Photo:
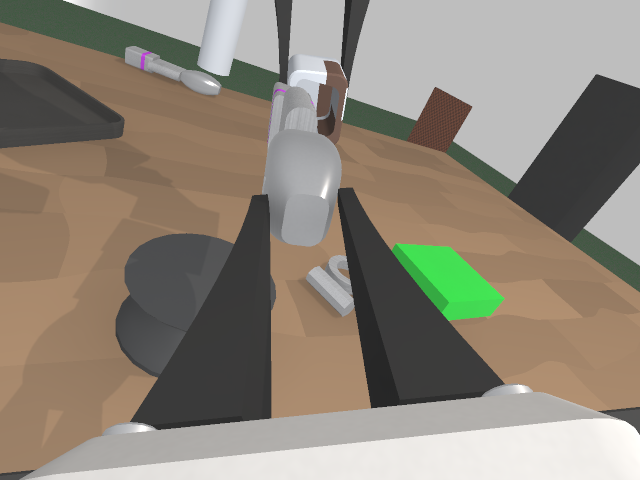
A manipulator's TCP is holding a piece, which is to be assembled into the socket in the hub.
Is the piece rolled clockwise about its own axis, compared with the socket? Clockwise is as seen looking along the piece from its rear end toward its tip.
yes

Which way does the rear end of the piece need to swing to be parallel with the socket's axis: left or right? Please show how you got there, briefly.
Tip at (289, 112)
50 mm back along its center line: (294, 145)
If it were straight, that would be at (290, 160)
The difference has a component of 5.4 px right
At about 2.64 px/mm, that's 5.4 / 2.64 = 2.0 mm
Its rear end leans asin(2.0 / 50) = 2° that way, so its tip points left
Answer: left

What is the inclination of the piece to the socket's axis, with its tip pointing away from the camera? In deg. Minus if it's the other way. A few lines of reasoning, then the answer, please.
If it were straight, the piece would be seen about 21° from end-on
It's seen about 14° from end-on
Its rear end leans 21 - 14 = 7° toward the camera, so its tip points away from the camera
Answer: 7

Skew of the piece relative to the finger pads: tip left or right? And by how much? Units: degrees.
left, 2 degrees

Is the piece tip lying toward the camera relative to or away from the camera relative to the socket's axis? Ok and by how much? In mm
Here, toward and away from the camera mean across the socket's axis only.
toward, 1.8 mm
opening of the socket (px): (315, 111)
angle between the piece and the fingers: 8 degrees
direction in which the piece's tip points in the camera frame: [-0.10, -0.53, 0.84]
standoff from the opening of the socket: 3.0 mm
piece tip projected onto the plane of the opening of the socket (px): (289, 110)
